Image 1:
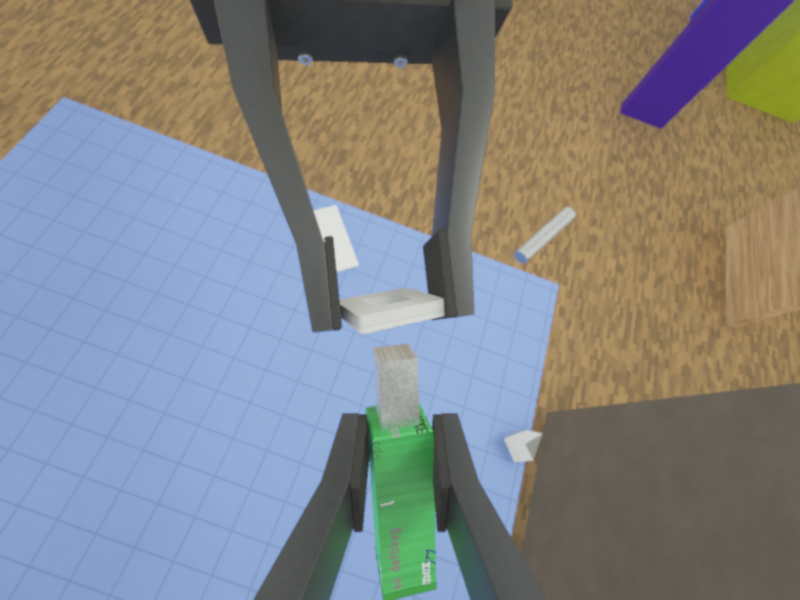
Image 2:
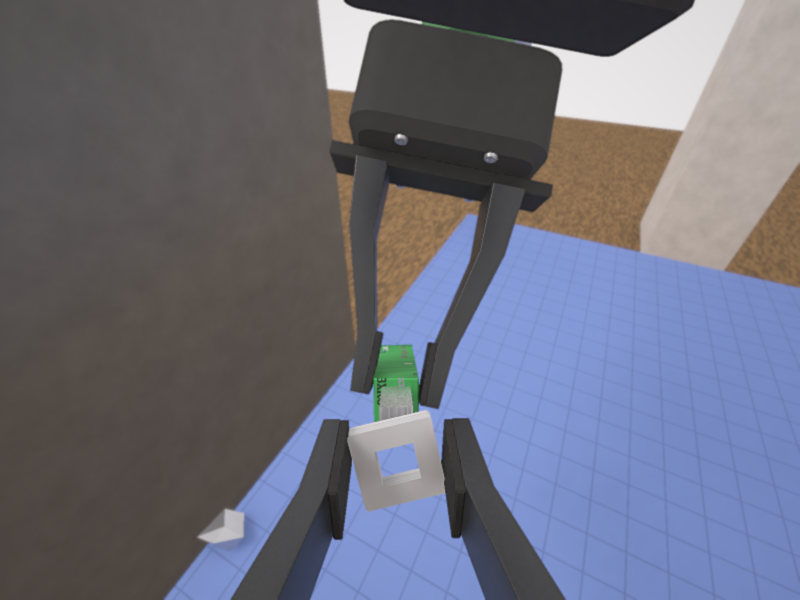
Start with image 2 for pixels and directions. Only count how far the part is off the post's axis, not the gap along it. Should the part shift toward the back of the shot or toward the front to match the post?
Toward the front
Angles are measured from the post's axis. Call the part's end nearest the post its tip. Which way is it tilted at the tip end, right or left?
left
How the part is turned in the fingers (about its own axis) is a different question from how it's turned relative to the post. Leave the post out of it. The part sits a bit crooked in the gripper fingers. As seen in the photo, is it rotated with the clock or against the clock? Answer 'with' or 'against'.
against
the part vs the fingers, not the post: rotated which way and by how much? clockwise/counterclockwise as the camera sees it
counterclockwise, 12°
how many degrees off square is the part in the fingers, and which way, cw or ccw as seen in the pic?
12° ccw
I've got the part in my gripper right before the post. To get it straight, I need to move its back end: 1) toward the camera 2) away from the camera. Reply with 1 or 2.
1
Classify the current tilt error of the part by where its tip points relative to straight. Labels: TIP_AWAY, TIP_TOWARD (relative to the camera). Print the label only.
TIP_TOWARD
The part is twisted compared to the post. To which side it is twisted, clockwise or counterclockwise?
Counterclockwise
